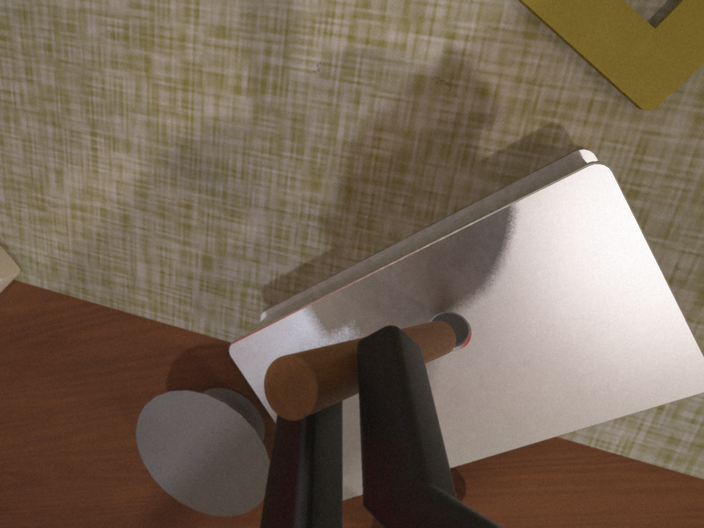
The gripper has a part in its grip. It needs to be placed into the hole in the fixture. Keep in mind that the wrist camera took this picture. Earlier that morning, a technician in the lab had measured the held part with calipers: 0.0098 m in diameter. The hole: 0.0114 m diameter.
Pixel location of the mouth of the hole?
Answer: (448, 331)

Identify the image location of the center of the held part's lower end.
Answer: (439, 338)

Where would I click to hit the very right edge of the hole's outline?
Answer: (468, 336)

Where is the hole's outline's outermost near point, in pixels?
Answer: (452, 314)

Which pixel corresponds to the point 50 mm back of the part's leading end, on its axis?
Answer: (361, 364)

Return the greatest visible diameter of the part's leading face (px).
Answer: 36 px

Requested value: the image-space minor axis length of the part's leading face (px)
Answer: 33 px

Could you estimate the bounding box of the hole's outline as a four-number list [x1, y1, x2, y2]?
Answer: [429, 314, 468, 349]

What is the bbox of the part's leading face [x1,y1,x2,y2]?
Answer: [422, 320, 456, 355]

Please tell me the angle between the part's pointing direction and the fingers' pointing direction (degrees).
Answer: 50°

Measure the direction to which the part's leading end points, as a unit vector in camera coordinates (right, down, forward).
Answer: [0.45, 0.03, 0.89]

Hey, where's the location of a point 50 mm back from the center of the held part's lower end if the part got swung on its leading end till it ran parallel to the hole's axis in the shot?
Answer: (409, 456)

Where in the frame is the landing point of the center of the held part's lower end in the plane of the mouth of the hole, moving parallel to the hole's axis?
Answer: (441, 326)

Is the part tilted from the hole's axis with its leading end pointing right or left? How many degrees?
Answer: Right, 15°

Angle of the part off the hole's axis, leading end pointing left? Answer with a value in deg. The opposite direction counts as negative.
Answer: -15

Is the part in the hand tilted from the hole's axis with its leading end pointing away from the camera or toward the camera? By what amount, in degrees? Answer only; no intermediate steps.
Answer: Away, 18°

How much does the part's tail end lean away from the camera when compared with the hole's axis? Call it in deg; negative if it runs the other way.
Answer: -18

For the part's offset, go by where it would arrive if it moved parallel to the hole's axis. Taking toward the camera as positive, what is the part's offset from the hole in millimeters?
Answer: 1.2 mm

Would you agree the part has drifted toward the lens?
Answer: Yes
